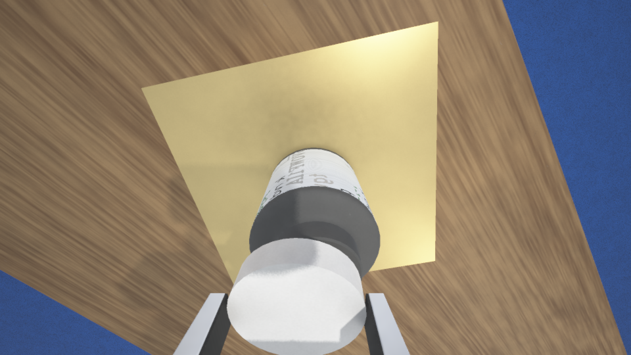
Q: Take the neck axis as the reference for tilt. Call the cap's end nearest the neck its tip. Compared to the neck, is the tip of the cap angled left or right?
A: Right.
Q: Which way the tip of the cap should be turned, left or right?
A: It should be turned to the left.
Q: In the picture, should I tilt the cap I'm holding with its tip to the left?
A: Yes
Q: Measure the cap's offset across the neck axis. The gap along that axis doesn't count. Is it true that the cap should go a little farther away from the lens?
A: Yes
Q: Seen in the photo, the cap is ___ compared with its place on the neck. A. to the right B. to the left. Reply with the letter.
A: B
